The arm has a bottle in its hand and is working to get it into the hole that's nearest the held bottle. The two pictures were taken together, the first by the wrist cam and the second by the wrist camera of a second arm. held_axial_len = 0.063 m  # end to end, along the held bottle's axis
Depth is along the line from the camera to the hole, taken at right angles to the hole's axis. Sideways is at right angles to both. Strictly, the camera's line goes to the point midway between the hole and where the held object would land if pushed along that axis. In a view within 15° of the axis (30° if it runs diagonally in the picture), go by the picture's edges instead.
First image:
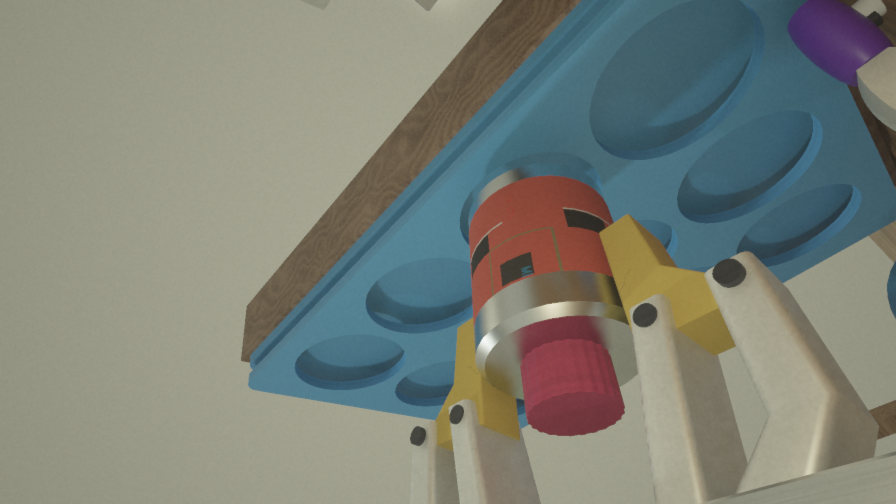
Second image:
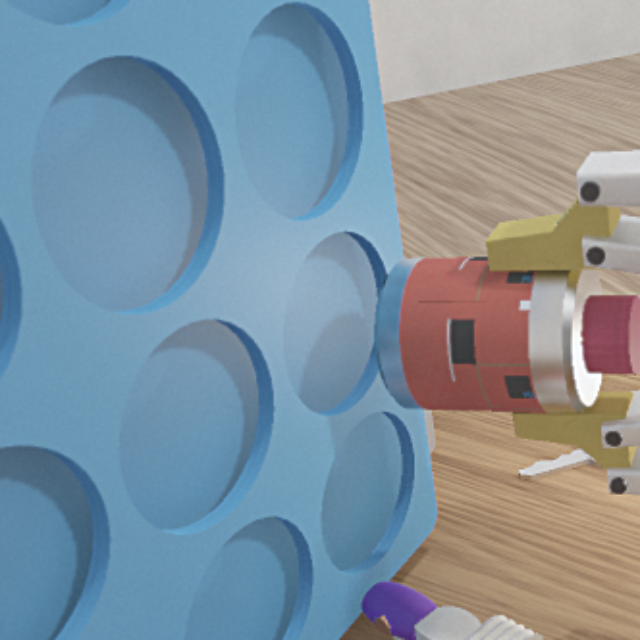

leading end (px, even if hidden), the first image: (535, 215)
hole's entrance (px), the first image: (530, 211)
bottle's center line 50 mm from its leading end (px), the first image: (564, 361)
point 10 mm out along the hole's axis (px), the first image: (540, 233)
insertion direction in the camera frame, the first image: [-0.18, -0.74, 0.64]
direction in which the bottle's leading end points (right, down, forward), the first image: [0.00, -0.71, 0.70]
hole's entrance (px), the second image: (341, 325)
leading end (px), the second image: (403, 334)
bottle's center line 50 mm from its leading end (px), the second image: (587, 335)
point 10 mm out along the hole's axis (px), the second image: (374, 330)
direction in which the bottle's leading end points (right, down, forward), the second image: [-0.97, -0.03, 0.26]
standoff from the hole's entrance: 11.9 mm
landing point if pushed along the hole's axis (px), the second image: (365, 328)
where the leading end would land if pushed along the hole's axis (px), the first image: (523, 188)
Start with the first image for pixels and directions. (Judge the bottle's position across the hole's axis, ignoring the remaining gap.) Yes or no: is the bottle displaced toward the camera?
Yes
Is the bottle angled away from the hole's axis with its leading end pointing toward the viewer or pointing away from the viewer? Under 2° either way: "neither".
away
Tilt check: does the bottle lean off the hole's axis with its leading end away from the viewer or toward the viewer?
away
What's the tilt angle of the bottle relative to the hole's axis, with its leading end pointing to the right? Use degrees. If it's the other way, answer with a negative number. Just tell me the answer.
8
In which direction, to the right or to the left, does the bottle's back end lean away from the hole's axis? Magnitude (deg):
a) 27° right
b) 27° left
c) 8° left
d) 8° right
c
